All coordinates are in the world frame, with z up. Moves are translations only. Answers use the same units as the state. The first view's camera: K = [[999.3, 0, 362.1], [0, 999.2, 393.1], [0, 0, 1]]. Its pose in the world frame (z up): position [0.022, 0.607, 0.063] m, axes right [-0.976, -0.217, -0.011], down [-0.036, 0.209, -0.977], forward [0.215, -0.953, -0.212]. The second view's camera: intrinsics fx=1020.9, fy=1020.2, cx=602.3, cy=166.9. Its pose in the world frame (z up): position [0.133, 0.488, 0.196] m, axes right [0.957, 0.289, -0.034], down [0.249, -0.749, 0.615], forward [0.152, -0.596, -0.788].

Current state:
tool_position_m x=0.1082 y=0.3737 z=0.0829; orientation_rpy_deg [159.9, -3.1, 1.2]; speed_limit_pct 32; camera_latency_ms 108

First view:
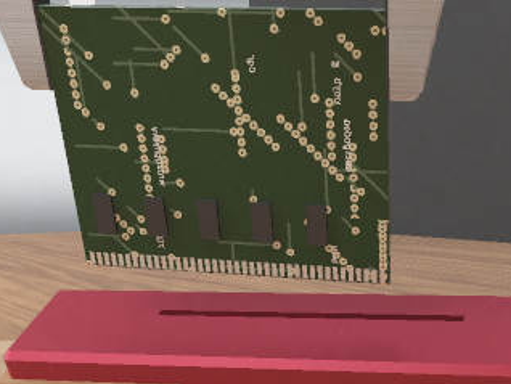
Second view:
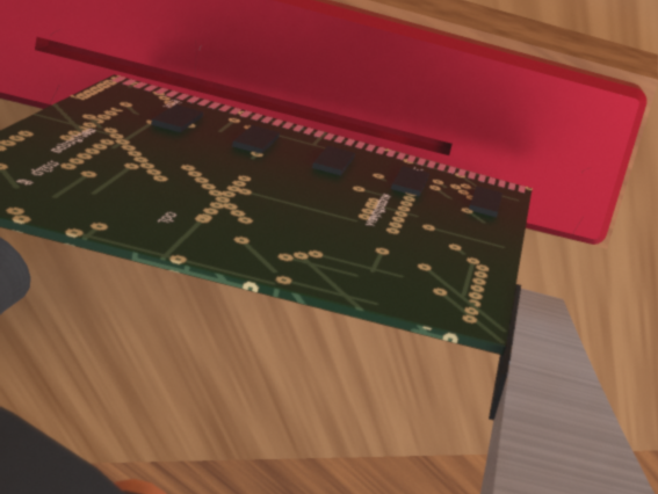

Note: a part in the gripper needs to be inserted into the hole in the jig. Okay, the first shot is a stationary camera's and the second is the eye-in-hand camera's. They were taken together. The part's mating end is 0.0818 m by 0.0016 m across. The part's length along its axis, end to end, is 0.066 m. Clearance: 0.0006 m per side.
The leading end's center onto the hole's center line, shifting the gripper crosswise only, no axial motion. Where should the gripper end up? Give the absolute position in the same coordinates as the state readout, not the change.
x=0.0904 y=0.3740 z=0.0828
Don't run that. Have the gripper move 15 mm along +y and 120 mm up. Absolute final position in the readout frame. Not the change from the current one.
x=0.1082 y=0.3887 z=0.2029
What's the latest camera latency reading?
108 ms
